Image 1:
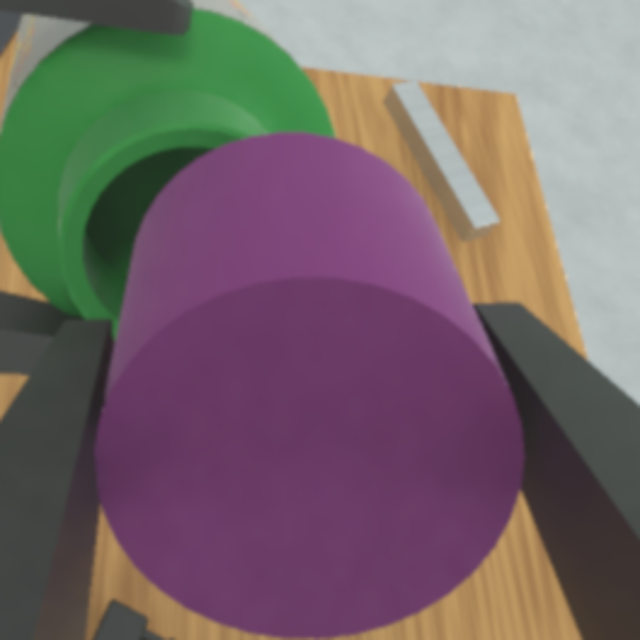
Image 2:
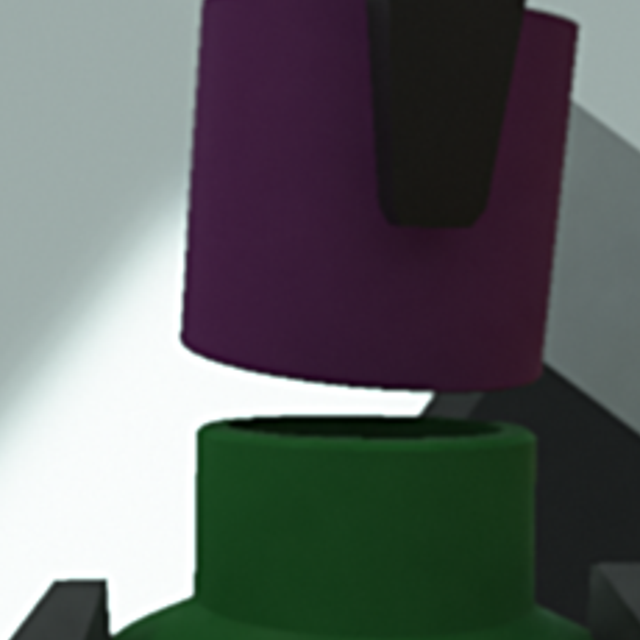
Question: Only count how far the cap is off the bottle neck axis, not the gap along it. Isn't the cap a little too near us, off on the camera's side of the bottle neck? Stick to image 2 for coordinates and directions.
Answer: No
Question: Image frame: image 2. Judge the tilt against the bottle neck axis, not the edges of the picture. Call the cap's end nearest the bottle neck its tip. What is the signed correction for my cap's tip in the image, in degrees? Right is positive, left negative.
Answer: 4°
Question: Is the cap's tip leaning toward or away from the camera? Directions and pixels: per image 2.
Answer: It's leaning away from the camera.
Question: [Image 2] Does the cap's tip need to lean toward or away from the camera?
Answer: It needs to lean toward the camera.
